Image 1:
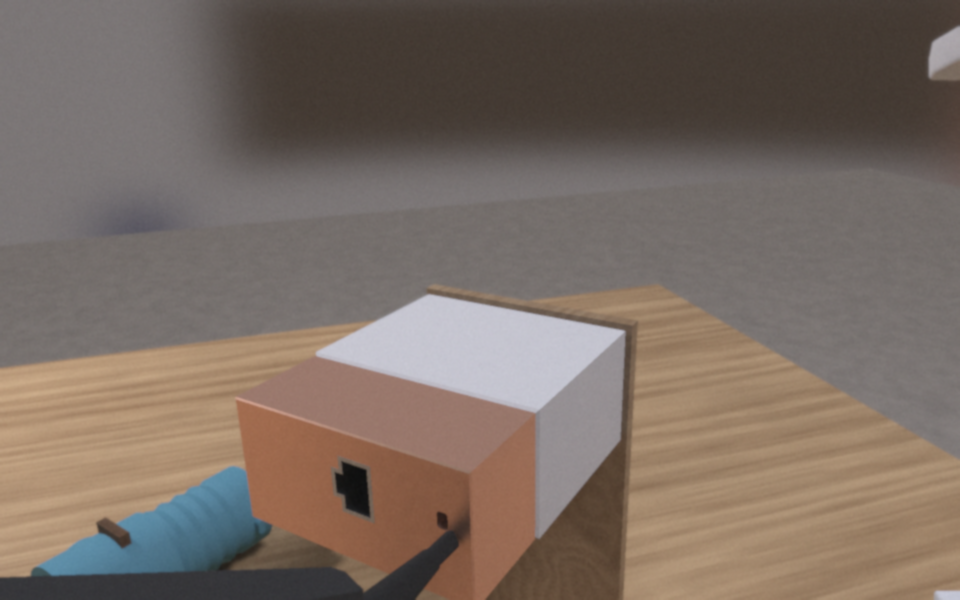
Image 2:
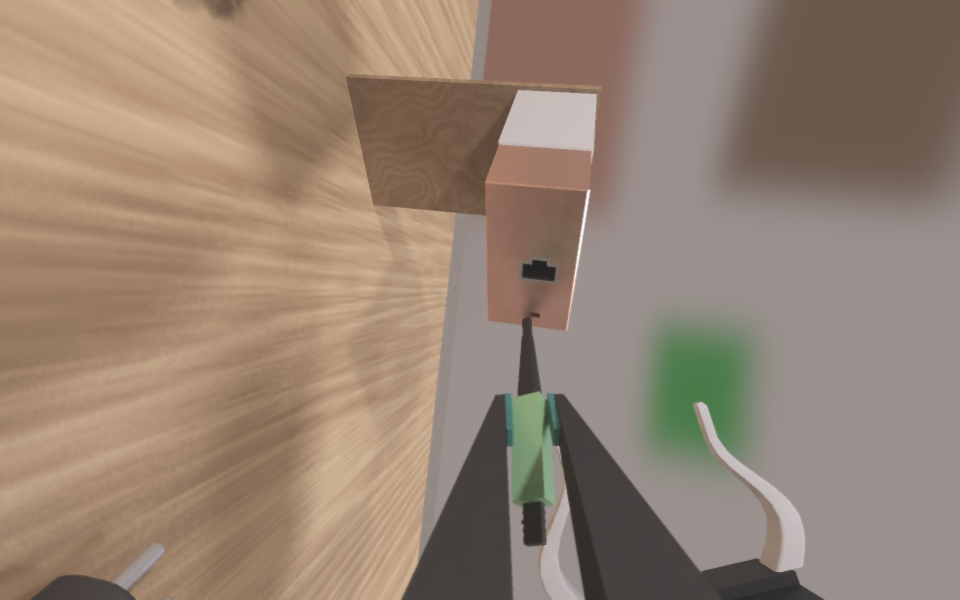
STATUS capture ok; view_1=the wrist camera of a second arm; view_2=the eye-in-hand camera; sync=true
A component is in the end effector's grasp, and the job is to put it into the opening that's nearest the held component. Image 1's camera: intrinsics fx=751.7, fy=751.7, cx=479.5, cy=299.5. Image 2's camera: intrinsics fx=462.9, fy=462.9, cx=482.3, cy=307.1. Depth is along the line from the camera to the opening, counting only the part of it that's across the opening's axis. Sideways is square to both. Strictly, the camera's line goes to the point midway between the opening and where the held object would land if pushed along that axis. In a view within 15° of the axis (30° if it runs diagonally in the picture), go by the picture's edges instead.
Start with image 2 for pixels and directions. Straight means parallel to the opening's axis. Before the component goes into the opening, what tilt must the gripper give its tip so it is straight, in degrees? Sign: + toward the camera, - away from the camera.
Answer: -5°
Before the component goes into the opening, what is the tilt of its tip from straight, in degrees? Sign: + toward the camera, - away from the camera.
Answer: +5°
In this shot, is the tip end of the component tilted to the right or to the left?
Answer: It's tilted to the left.
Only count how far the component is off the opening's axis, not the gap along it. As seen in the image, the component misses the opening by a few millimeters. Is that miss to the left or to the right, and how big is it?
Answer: To the left, 2.9 mm
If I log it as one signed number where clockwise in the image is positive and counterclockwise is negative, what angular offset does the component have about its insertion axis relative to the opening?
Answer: -27°
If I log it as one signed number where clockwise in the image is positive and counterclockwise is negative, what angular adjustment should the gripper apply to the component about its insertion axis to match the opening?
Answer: 27°
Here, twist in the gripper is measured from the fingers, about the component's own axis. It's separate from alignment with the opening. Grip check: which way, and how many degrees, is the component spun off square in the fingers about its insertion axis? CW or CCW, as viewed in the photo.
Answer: CCW 27°
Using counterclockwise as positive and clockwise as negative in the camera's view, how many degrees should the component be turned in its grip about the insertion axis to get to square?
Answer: -27°
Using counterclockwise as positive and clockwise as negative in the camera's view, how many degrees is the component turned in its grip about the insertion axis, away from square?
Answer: +27°
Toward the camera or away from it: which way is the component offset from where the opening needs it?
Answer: Away
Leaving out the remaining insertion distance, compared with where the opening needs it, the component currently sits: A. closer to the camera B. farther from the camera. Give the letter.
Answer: B
